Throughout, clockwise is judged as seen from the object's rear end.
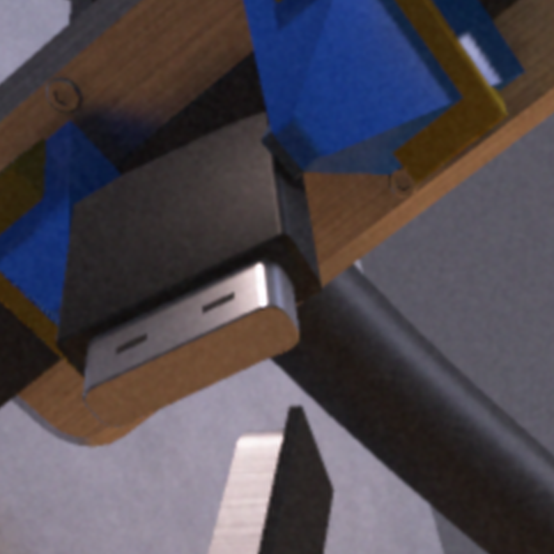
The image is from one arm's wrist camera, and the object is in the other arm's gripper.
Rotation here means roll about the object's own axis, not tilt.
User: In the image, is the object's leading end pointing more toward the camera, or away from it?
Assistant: Toward
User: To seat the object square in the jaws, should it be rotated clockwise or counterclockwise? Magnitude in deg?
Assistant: Clockwise, 12.0°
